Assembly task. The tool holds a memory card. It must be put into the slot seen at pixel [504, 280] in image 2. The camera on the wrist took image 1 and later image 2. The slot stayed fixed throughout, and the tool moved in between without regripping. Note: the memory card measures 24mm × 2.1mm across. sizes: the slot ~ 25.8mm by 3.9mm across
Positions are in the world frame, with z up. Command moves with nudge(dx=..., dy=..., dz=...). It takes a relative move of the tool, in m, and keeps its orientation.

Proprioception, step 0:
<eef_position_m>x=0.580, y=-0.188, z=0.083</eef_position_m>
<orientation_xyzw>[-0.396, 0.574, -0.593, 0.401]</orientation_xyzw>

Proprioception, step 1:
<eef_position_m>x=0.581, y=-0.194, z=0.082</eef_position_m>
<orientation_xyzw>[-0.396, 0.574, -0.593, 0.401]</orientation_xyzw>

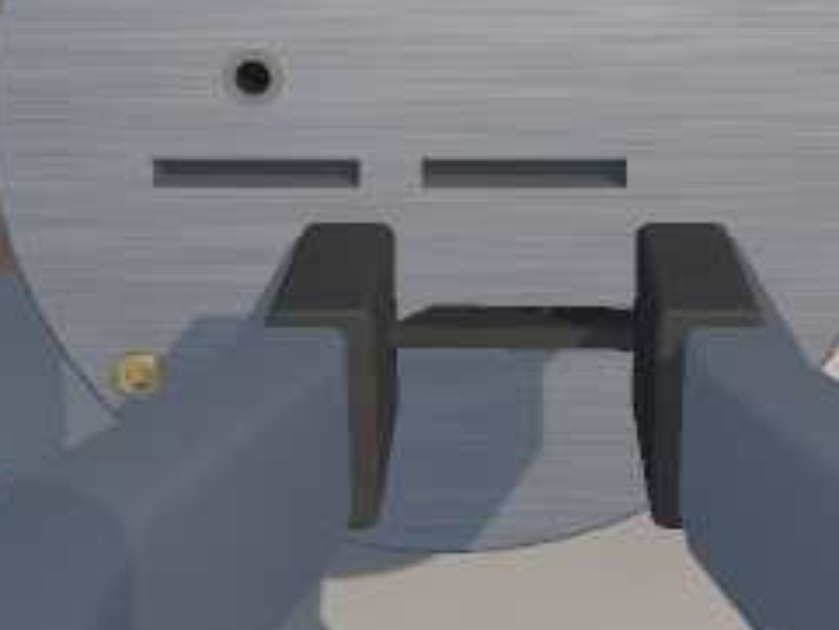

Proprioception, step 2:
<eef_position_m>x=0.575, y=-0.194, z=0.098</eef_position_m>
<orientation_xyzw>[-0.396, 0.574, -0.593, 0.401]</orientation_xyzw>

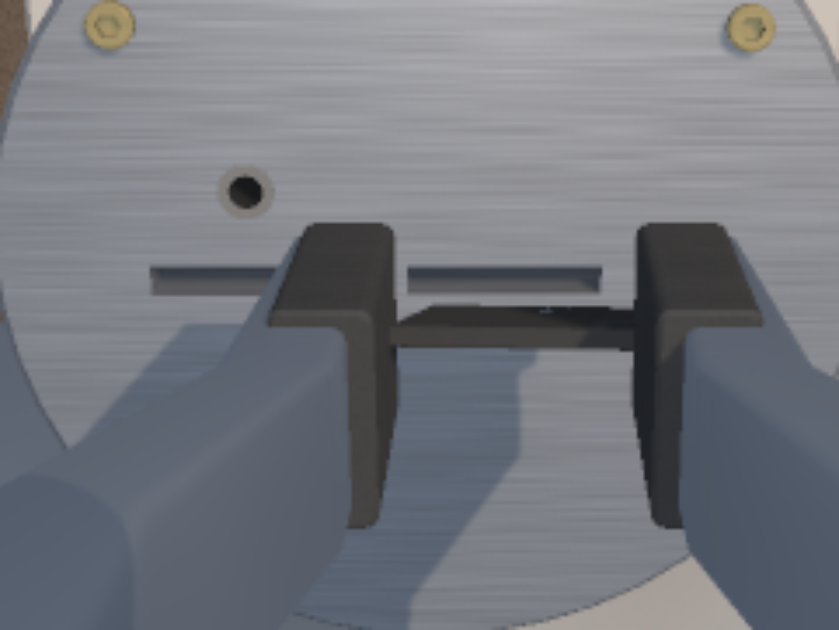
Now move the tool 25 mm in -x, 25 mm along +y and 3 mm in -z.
nudge(dx=-0.025, dy=0.025, dz=-0.003)
